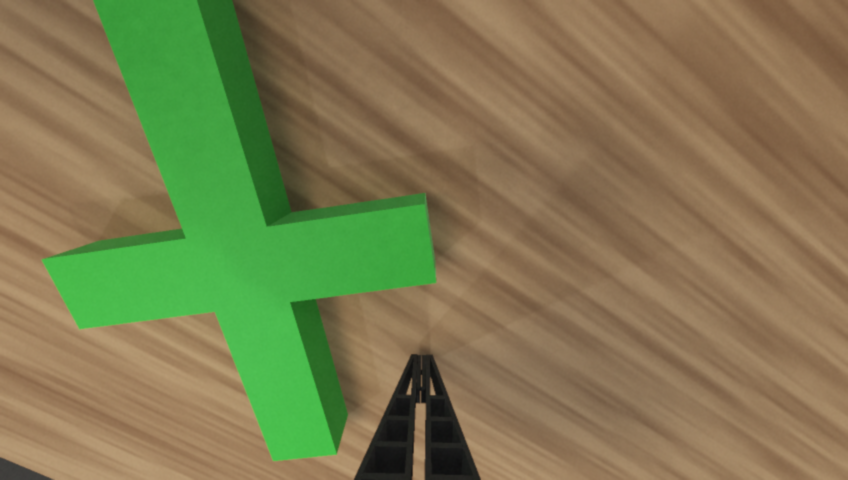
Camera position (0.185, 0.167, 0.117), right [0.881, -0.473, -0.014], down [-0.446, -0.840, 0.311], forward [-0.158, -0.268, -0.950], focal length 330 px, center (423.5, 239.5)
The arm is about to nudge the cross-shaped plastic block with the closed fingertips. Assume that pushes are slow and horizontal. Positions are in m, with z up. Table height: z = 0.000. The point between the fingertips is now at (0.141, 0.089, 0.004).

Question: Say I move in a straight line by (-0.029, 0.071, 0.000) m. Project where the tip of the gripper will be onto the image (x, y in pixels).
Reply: (260, 249)

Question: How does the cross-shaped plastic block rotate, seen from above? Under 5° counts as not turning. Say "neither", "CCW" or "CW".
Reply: neither
